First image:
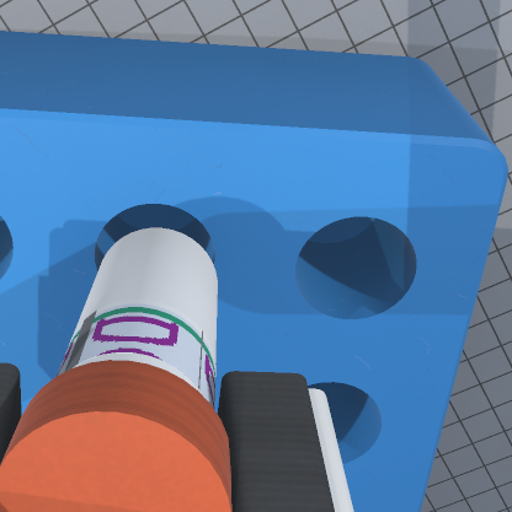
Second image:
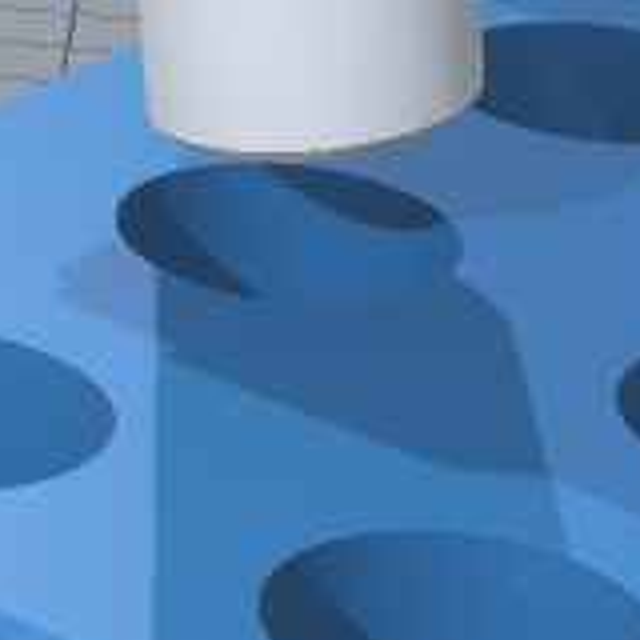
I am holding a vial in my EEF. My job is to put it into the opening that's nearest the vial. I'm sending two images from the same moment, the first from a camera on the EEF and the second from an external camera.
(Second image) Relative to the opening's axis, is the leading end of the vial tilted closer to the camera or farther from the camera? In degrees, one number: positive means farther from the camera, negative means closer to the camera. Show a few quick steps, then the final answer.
If it were straight, the vial would be seen about 68° from end-on
It's seen about 71° from end-on
Its back end leans 71 - 68 = 3° farther from the camera, so its leading end points closer to the camera
Answer: -3
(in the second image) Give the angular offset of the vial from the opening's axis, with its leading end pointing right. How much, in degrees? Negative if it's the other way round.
11
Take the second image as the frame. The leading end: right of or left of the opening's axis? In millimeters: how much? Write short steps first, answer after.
Leading end at (315, 108), opening at (288, 231)
Gap along the axis ≈ 8.1 mm
Pushed straight in, it lands at (300, 229)
Its miss has a component of 11.3 px right
Scale that way ≈ 15.98 px/mm
Offset = 11.3 / 15.98 = 0.7 mm
Answer: 0.7 mm right
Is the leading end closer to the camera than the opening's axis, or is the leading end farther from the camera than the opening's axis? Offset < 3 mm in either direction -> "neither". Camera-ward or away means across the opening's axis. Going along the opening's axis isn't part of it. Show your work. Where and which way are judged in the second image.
The second image: leading end at (315, 108), opening at (288, 231)
The first image: leading end at (157, 282), opening at (154, 256)
Let g be the gap along the axis, d the offset away from the second image's camera, and s the offset to the right in the second image
s ≈ 0.7 mm
In the second image it looks 7.6 mm out along the axis: 0.92 g + 0.39 d = 7.6
In the first image it looks 0.8 mm across the axis (right is positive): 0.86 d + 0.51 s = 0.8
Solving: g = 8.0 mm, d = 0.5 mm
Answer: neither
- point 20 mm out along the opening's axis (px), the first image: (151, 320)
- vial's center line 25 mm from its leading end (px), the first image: (144, 346)
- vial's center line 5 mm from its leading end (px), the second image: (310, 31)
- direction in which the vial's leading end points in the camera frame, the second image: [0.14, 0.87, 0.47]
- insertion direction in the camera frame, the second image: [-0.04, 0.84, 0.54]
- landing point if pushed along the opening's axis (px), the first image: (158, 258)
